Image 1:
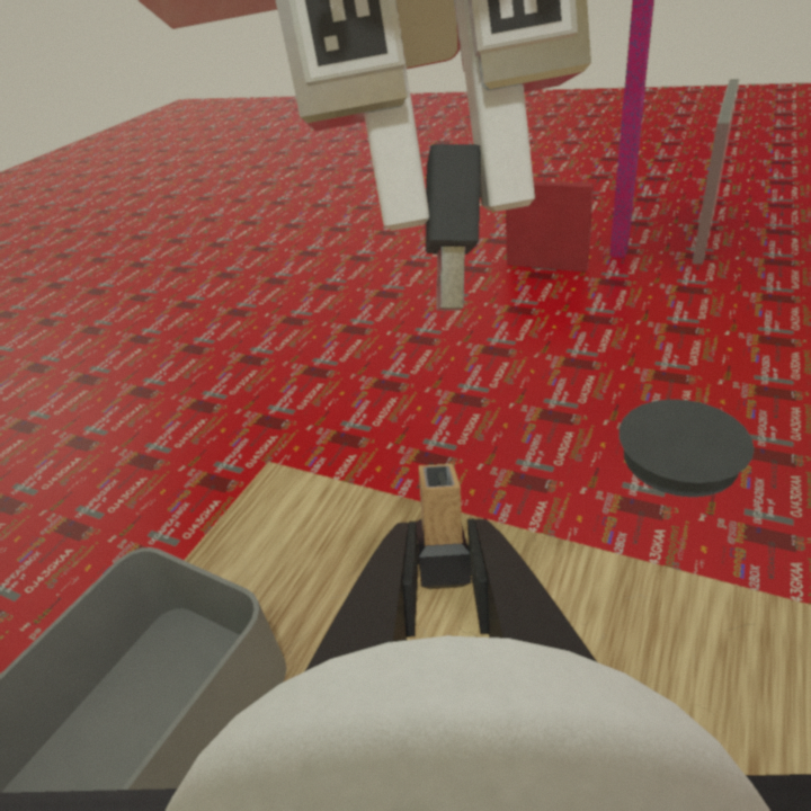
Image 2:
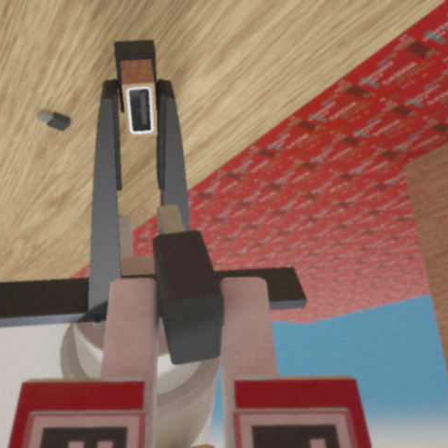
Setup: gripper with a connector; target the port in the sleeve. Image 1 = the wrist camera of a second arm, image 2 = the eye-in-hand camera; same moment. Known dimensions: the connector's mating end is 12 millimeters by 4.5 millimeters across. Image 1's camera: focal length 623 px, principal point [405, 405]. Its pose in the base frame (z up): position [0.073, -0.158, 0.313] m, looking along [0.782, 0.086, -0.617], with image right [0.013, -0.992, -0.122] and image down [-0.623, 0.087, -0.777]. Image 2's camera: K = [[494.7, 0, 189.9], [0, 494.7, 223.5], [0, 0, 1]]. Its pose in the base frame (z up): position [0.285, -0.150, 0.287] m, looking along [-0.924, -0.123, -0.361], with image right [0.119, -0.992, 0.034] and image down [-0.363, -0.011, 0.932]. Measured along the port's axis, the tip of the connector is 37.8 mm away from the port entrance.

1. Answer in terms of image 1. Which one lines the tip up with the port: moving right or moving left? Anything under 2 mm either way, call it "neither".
Left
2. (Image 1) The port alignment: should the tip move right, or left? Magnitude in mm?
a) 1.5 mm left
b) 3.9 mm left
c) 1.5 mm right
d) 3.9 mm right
b
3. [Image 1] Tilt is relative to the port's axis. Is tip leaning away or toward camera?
toward
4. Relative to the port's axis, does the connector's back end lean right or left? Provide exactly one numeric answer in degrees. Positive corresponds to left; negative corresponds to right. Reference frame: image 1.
-4
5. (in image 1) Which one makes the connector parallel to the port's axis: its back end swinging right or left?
Left
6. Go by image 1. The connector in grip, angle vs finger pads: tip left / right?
Left
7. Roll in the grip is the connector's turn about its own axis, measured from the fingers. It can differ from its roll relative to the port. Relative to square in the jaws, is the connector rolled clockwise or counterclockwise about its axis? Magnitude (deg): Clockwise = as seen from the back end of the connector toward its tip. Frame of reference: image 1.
Counterclockwise, 1°
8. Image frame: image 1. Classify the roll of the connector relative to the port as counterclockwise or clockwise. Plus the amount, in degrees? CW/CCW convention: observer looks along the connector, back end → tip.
0°
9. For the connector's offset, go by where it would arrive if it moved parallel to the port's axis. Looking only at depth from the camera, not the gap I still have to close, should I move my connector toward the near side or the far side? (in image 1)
Toward the far side.
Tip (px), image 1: [449, 309]
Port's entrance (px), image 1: [438, 476]
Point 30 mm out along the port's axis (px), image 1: [432, 344]
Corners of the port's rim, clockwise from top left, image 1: [425, 467], [447, 466], [452, 485], [428, 487]
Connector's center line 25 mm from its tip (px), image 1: [451, 182]
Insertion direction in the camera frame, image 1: [0.06, 0.97, 0.23]
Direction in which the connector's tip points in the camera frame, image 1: [-0.01, 0.99, 0.11]
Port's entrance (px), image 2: [140, 110]
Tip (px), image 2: [167, 227]
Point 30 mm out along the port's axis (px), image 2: [148, 183]
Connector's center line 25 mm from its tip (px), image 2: [190, 310]
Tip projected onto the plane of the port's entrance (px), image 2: [154, 130]
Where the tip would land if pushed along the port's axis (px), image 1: [456, 485]
